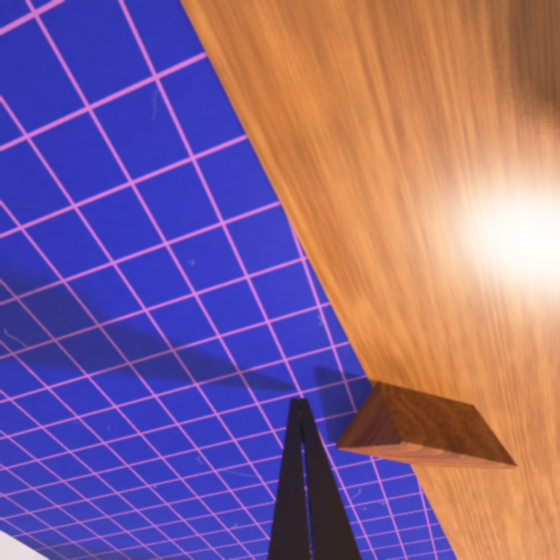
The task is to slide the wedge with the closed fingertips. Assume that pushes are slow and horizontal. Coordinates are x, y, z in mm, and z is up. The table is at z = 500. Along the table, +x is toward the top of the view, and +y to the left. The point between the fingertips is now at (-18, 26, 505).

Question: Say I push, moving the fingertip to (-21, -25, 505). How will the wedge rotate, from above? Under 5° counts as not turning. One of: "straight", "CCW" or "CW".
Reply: CW

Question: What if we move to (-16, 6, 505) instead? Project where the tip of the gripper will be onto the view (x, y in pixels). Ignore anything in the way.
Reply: (338, 397)
